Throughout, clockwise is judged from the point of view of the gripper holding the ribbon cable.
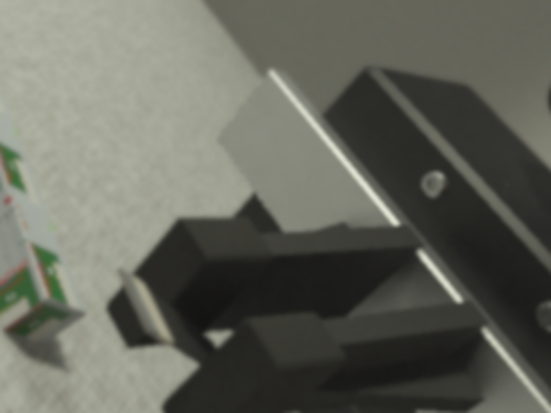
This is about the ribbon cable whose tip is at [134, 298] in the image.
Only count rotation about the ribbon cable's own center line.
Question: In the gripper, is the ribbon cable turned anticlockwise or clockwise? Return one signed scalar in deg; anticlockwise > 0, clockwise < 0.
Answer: +4.1
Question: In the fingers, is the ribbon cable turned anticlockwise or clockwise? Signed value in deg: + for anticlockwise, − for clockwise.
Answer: +4.1
